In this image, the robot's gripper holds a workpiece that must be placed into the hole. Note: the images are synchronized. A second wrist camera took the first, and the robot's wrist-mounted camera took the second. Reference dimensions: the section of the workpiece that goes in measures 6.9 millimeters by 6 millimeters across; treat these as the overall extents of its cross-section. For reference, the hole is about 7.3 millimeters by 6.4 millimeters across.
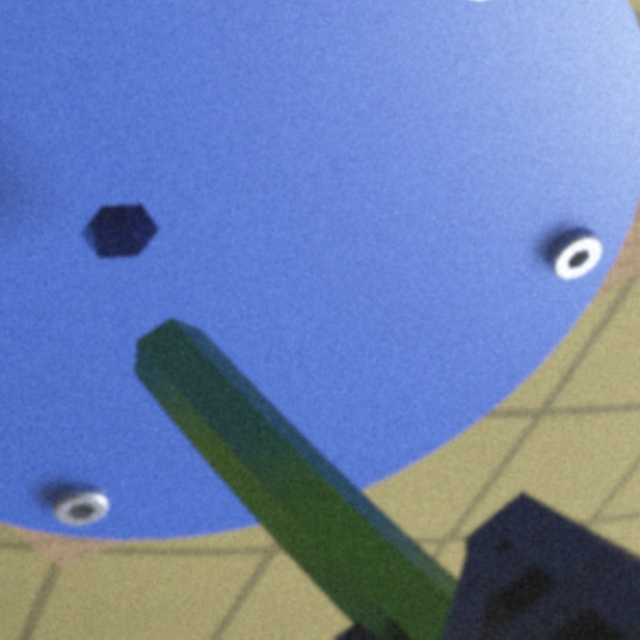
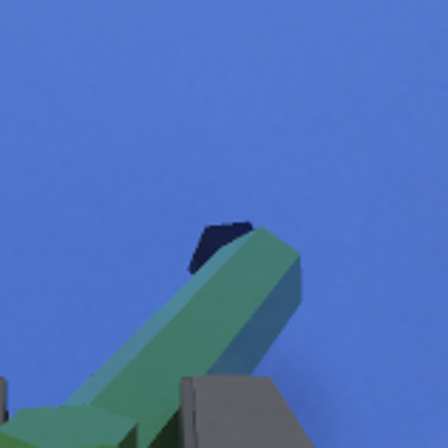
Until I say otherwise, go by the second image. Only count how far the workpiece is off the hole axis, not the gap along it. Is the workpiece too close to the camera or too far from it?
Too close
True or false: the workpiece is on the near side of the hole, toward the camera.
True
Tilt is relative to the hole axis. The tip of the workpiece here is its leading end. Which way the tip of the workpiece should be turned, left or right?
It should be turned to the left.
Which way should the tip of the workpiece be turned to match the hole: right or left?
Left
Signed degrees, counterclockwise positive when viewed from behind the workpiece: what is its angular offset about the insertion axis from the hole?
+24
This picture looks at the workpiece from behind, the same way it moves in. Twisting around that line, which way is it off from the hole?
Counterclockwise.
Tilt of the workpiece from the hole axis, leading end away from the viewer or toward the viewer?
Away
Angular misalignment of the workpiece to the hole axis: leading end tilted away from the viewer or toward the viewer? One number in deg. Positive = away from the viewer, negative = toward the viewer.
+9
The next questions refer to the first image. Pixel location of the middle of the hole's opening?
[120, 231]
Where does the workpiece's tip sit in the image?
[165, 348]
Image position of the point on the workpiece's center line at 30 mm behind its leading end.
[383, 581]
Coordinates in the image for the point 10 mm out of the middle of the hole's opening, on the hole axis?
[142, 309]
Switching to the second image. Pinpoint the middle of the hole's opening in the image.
[231, 263]
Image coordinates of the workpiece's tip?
[262, 273]
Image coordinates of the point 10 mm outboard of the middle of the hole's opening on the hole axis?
[242, 305]
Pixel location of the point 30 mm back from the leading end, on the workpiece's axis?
[162, 391]
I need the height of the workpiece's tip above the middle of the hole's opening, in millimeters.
12 mm
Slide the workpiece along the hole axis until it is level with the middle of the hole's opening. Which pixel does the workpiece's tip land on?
[248, 226]
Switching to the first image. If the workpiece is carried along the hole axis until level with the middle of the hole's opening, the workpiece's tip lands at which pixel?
[136, 253]
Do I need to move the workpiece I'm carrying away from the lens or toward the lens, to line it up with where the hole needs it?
I need to move it toward the lens.
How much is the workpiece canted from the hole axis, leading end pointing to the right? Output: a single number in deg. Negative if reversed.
-16
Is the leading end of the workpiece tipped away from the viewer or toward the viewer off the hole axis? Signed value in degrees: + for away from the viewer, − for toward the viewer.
+7
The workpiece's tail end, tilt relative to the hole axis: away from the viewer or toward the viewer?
Toward
